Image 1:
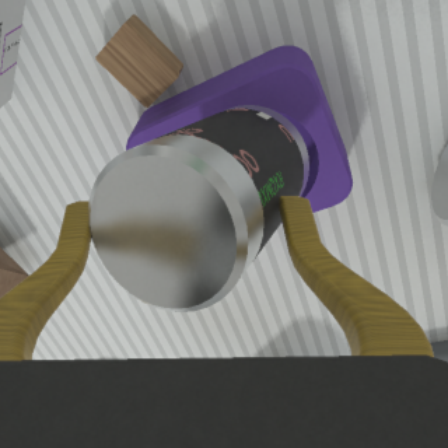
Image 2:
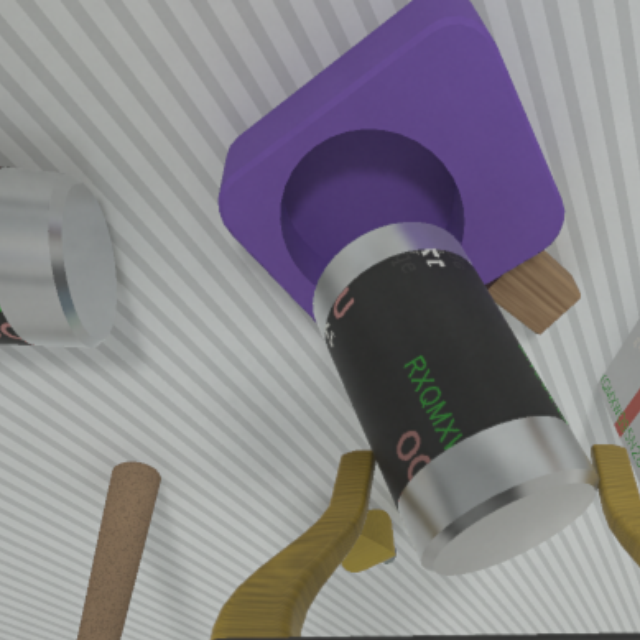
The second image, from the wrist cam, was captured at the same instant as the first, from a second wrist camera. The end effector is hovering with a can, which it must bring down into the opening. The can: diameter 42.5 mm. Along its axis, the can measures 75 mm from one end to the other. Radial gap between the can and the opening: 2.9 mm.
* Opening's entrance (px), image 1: (255,166)
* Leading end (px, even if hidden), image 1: (250,164)
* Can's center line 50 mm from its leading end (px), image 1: (198,205)
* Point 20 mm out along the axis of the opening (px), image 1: (252,192)
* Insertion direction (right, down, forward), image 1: [0.18, -0.58, 0.79]
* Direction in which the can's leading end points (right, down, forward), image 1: [0.42, -0.34, 0.84]
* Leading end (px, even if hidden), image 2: (389,287)
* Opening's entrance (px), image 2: (375,228)
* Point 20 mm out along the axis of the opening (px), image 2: (380,270)
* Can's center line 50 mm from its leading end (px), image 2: (468,440)
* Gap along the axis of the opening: 14.5 mm
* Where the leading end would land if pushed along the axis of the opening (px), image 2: (385,257)
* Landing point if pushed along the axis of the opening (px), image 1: (252,146)

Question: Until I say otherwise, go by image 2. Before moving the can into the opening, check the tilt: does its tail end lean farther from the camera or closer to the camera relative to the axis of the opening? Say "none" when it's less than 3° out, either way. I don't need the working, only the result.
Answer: Farther

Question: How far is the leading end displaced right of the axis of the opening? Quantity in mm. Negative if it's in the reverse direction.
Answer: 1.8

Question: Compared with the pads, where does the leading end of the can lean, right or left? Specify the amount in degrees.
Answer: Left, 23.7°

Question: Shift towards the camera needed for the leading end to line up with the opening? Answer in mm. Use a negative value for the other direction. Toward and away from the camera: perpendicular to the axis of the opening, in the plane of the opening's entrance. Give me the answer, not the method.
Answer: 8.5

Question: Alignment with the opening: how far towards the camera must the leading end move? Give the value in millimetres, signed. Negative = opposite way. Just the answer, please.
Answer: 8.5

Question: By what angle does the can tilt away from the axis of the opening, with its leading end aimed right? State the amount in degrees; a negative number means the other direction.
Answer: -14.9

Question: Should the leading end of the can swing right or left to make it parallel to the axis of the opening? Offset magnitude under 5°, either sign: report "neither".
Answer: Right

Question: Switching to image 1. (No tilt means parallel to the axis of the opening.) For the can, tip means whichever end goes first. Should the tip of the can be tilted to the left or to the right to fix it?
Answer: The tip should be tilted to the left.

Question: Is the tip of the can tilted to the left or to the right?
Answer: The tip is tilted to the right.

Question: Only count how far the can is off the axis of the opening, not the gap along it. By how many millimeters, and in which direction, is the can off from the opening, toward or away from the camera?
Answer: 8.5 mm toward the camera
